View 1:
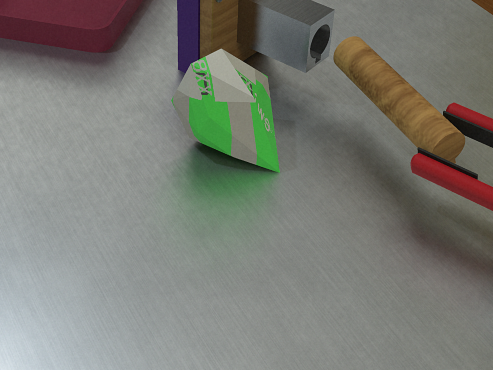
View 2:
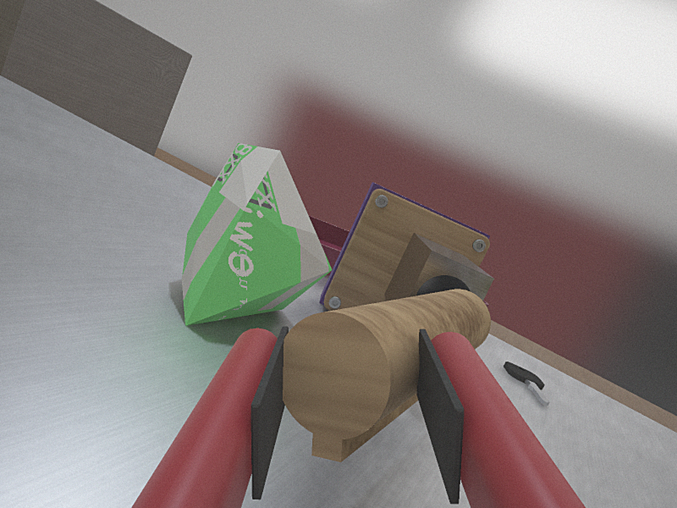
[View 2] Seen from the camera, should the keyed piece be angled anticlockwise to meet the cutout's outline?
No
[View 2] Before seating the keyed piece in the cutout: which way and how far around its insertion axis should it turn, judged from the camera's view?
clockwise 23°
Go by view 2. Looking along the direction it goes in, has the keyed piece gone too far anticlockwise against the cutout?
Yes
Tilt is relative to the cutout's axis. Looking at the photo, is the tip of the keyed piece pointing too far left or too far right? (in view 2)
It's pointing too far right.
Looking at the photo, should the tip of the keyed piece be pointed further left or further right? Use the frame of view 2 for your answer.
It should be pointed further left.
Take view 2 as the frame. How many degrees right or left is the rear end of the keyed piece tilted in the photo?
24° left.
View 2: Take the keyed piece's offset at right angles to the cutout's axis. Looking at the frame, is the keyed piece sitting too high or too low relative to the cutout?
Too low
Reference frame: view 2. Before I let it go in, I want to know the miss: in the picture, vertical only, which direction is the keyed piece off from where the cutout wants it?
Down
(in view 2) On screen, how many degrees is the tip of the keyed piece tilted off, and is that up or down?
10°, down
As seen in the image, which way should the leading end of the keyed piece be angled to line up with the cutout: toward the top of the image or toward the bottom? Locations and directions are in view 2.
top
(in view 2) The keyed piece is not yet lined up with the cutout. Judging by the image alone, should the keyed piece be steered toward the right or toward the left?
Toward the left
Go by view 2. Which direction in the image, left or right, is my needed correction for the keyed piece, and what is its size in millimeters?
Left, 1.6 mm
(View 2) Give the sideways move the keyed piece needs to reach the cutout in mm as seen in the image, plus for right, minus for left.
-1.6 mm
